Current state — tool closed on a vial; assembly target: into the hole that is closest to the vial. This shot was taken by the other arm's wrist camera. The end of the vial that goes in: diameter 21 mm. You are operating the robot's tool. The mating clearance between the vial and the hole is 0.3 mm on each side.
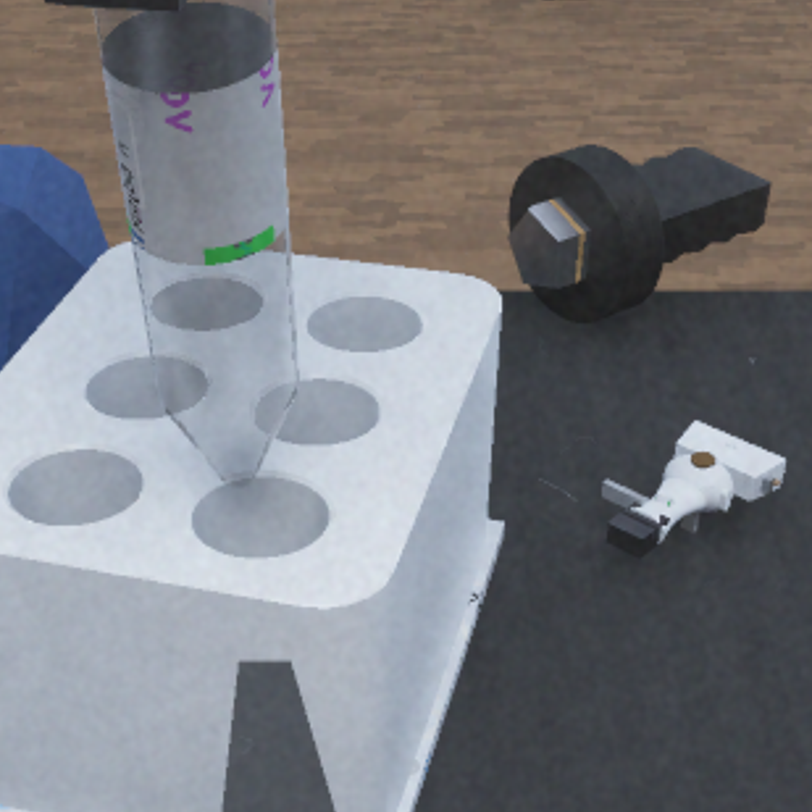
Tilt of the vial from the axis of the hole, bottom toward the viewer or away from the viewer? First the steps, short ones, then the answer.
If it were straight, the vial would be seen about 55° from end-on
It's seen about 46° from end-on
Its top leans 55 - 46 = 9° toward the viewer, so its bottom points away from the viewer
=> away
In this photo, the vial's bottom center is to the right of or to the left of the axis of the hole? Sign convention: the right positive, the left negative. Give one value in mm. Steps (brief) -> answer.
Bottom at (238, 475), hole at (260, 512)
Gap along the axis ≈ 4.5 mm
Pushed straight in, it lands at (240, 499)
Its miss has a component of 19.5 px to the left
Scale that way ≈ 6.39 px/mm
Offset = 19.5 / 6.39 = 3.1 mm
=> -3.1
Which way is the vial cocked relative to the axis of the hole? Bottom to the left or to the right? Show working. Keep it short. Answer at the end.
Bottom at (238, 475)
50 mm back along its center line: (206, 197)
If it were straight, that would be at (218, 166)
The difference has a component of 13.5 px to the left
At about 7.62 px/mm, that's 13.5 / 7.62 = 1.8 mm
Its top leans asin(1.8 / 50) = 2° that way, so its bottom points to the right
=> right
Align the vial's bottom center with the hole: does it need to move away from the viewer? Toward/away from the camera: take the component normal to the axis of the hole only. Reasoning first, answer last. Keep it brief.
Bottom at (238, 475), hole at (260, 512)
Gap along the axis ≈ 4.5 mm
Pushed straight in, it lands at (240, 499)
Its miss has a component of 14.2 px away from the viewer
Scale that way ≈ 3.75 px/mm
Offset = 14.2 / 3.75 = 3.8 mm
=> no
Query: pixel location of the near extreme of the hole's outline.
(263, 555)
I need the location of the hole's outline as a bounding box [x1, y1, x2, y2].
[191, 473, 329, 554]
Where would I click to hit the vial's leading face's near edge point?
(239, 487)
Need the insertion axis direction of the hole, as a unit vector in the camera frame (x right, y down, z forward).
[0.02, 0.75, 0.66]
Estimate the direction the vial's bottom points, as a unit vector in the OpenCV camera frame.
[0.04, 0.63, 0.77]
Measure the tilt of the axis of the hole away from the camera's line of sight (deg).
54°
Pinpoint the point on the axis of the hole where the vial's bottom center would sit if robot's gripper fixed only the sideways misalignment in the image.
(259, 488)
